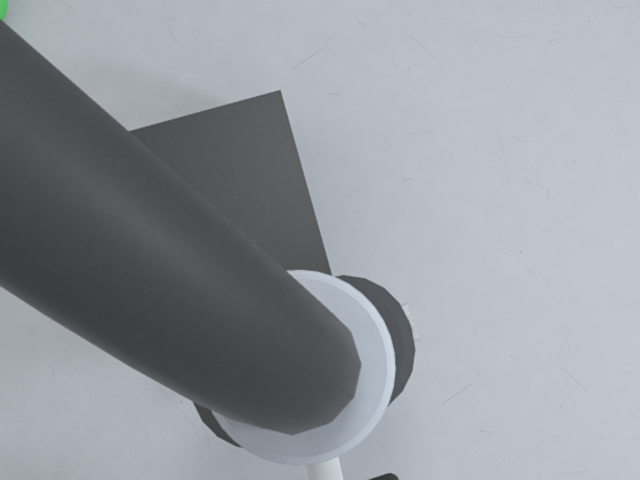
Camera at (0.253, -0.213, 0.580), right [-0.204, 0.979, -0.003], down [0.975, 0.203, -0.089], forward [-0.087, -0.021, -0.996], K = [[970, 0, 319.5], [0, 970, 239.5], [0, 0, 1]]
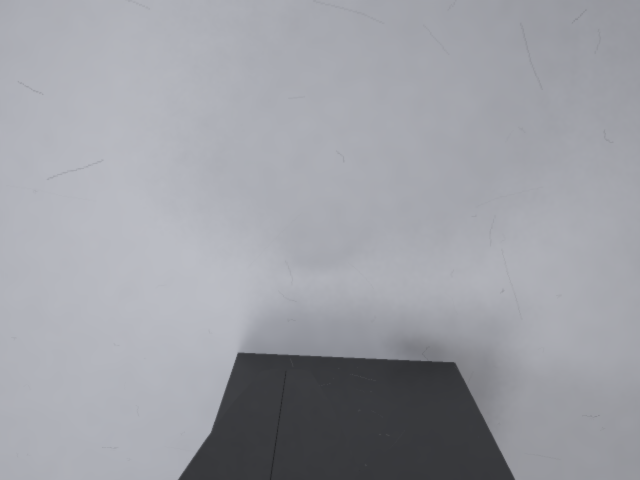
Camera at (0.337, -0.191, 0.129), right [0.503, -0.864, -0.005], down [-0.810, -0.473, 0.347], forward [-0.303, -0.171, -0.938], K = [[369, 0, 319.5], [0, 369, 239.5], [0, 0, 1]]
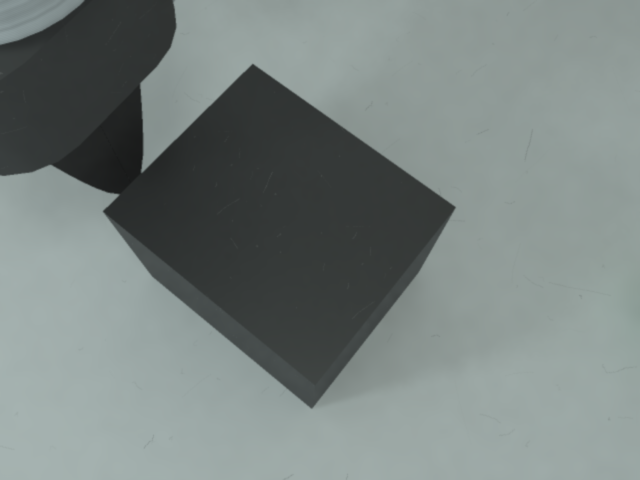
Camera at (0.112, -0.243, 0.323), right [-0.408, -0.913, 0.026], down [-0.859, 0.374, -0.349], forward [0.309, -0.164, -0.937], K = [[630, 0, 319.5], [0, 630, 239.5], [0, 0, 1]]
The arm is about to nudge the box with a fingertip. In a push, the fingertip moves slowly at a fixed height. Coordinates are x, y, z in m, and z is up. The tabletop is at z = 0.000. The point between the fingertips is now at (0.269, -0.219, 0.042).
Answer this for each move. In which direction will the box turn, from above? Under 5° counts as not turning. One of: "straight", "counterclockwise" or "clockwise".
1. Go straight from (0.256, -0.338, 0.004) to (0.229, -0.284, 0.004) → counterclockwise
